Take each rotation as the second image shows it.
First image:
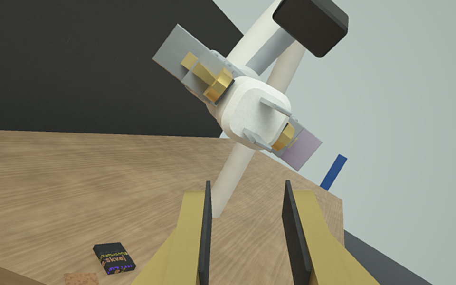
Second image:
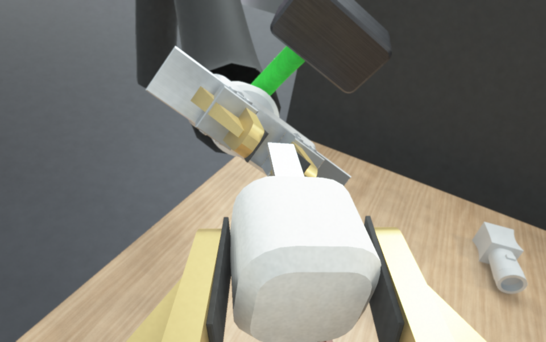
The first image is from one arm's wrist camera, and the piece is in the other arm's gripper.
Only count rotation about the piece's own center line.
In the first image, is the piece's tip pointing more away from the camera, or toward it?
toward
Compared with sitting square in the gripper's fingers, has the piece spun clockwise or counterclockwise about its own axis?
clockwise
